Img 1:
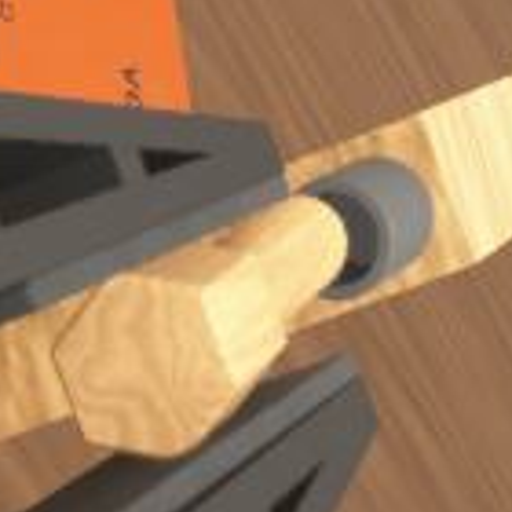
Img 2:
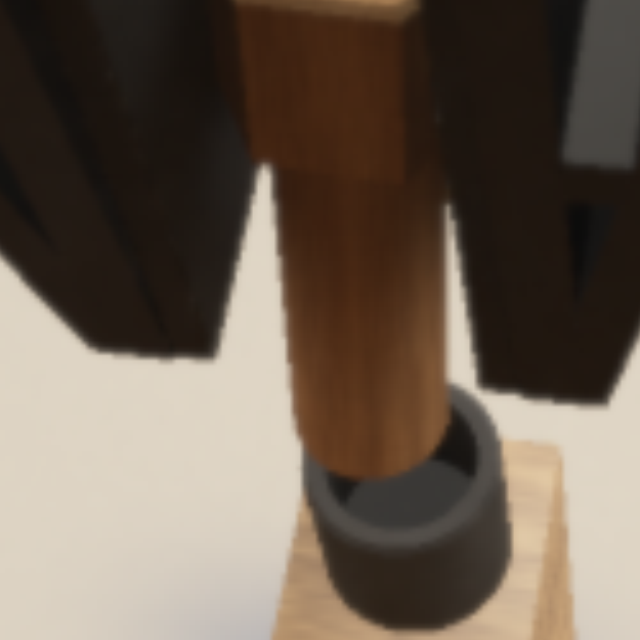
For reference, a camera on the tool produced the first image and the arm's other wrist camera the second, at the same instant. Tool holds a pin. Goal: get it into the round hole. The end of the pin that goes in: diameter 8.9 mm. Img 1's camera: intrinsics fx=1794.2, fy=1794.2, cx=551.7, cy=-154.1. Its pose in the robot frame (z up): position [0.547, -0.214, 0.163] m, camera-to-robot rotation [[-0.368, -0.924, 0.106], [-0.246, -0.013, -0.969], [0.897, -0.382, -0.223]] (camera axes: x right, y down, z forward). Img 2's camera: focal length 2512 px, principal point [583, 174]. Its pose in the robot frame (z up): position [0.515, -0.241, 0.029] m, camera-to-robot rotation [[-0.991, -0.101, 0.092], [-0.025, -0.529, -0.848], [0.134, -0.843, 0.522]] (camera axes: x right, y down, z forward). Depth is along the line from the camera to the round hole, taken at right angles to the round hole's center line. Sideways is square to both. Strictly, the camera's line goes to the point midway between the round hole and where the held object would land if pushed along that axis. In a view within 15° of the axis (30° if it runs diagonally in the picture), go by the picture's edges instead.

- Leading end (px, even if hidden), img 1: [302, 241]
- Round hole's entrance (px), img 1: [334, 239]
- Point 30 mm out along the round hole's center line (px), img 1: [198, 313]
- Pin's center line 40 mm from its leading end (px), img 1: [156, 357]
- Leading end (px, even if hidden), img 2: [371, 420]
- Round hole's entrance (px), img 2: [401, 458]
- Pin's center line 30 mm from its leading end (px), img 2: [354, 86]
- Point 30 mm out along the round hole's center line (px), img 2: [348, 197]
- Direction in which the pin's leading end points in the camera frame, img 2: [-0.04, 0.62, 0.79]
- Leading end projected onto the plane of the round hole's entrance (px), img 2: [380, 464]
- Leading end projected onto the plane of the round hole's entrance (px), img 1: [325, 229]
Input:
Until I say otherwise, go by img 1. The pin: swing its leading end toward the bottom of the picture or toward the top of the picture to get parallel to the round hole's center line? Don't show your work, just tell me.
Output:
Down
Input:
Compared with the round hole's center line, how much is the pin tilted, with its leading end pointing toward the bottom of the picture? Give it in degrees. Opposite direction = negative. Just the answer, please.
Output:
-4
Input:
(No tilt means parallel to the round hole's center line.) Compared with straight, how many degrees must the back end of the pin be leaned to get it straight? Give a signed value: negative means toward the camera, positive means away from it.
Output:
+6°
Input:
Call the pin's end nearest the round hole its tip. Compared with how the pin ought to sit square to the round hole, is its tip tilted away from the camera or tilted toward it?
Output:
Away from the camera
